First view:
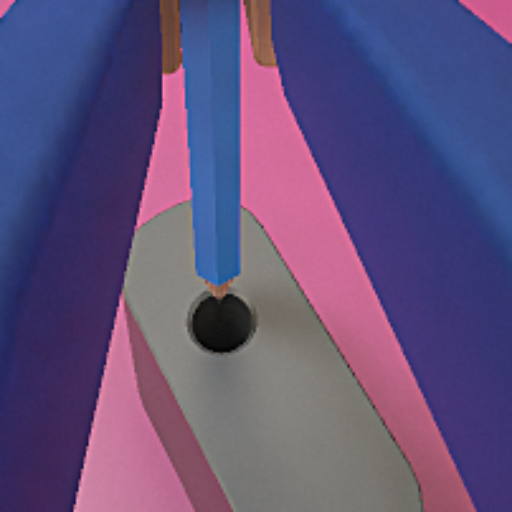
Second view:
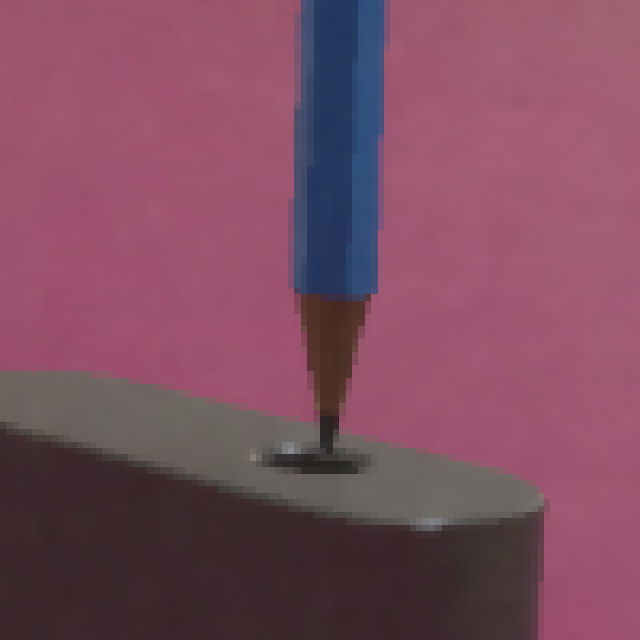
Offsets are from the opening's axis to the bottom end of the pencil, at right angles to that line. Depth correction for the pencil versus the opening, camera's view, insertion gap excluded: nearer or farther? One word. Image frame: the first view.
nearer
